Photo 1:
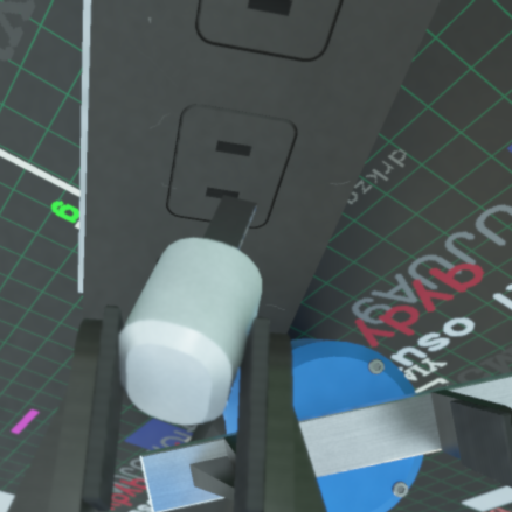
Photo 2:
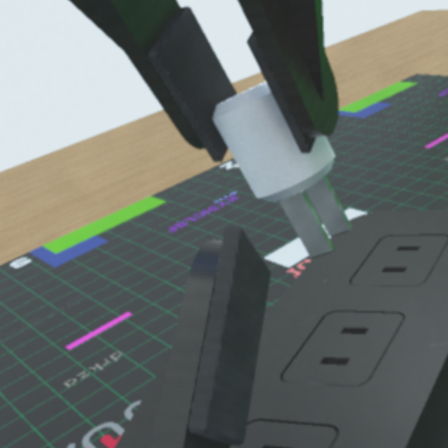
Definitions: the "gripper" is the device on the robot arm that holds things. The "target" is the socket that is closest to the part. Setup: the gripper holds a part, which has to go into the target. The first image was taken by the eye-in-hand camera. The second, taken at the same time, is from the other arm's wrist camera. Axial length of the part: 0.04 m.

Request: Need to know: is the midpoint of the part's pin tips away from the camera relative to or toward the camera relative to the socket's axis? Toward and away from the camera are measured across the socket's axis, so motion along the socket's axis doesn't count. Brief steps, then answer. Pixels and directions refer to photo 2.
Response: Photo 2: tip at (332, 243), socket at (344, 345)
Photo 1: tip at (236, 229), socket at (227, 172)
Let g be the gap along the axis, d the offset away from photo 2's camera, and s the offset to the right in photo 2
s ≈ 4.7 mm
In photo 2 it looks 25.0 mm out along the axis: 0.83 g + 0.56 d - 0.01 s = 25.0
In photo 1 it looks 10.3 mm out along the axis: 0.62 g - 0.72 d - 0.31 s = 10.3
Solving: g = 26.1 mm, d = 6.1 mm
So: Away
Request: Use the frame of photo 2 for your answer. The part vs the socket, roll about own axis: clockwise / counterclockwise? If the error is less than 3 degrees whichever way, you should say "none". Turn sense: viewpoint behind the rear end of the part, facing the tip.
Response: Counterclockwise
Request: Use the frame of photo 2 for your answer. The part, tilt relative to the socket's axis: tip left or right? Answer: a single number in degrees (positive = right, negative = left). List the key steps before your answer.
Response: Tip at (332, 243)
30 mm back along its center line: (273, 131)
If it were straight, that would be at (297, 127)
The difference has a component of 24.3 px left
At about 4.47 px/mm, that's 24.3 / 4.47 = 5.4 mm
Its rear end leans asin(5.4 / 30) = 10° that way, so its tip points right
So: 10
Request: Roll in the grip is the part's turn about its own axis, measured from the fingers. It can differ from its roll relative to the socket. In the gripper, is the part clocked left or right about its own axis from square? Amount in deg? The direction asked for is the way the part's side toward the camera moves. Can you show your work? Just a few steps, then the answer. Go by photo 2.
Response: Across its tip, its midline runs from (322, 246) to (343, 239)
Square in the fingers, that would run from (322, 247) to (343, 239)
So it's rolled about 1° left
So: 1 degree left
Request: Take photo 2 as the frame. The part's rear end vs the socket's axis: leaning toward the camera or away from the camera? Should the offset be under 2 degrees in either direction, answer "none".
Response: Away
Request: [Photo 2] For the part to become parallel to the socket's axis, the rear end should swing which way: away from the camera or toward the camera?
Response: Toward
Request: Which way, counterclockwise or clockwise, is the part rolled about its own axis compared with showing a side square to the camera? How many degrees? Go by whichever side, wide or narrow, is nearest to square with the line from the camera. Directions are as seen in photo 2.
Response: 30 degrees clockwise
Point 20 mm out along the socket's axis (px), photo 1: (225, 235)
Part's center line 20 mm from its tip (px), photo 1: (206, 297)
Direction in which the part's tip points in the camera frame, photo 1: [0.29, -0.71, 0.64]
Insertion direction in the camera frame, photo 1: [0.05, -0.81, 0.58]
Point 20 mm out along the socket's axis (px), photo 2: (324, 280)
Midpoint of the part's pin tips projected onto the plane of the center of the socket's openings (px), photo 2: (358, 327)
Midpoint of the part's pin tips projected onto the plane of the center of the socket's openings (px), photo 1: (237, 143)
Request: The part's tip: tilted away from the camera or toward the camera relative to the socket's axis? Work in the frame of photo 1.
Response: Away
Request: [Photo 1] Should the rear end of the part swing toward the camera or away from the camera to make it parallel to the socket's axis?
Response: Away
